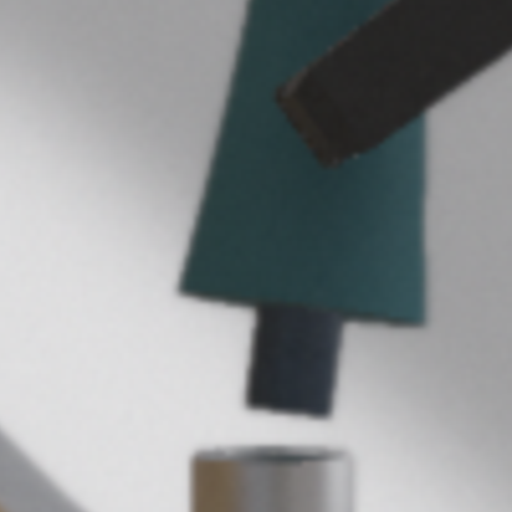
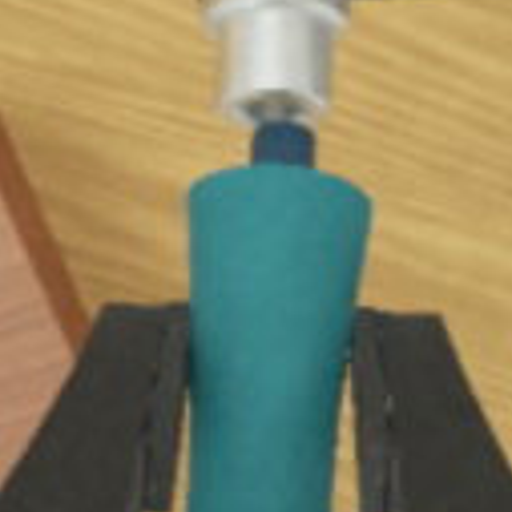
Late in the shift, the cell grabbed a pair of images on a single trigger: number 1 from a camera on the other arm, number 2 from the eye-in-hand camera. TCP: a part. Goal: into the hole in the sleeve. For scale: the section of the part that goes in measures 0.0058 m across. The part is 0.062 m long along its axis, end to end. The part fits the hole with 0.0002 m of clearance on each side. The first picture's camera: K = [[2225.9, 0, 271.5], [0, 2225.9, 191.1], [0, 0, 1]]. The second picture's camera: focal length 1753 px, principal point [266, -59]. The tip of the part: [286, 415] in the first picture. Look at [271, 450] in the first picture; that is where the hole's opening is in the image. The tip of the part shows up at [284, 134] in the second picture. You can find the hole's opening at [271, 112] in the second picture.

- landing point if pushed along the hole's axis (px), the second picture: [285, 110]
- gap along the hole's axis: 2.2 mm
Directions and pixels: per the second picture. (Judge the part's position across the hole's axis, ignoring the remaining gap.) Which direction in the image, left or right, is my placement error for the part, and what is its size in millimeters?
Right, 1.2 mm
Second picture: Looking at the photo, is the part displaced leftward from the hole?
No
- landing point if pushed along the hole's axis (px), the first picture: [286, 451]
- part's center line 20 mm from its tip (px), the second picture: [269, 353]
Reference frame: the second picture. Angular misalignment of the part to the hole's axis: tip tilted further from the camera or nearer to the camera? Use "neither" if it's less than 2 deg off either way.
further
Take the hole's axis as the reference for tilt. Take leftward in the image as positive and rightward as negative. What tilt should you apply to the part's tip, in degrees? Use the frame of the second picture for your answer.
2°
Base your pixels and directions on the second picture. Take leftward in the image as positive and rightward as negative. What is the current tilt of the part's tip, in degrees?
-2°
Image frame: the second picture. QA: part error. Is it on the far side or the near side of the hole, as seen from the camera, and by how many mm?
Near side, 0.8 mm
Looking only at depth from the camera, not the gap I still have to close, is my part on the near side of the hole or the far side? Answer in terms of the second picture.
It's on the near side.
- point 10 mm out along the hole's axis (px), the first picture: [271, 293]
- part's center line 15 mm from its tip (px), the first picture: [317, 182]
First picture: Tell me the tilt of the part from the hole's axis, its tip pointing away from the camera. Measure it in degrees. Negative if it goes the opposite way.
-3
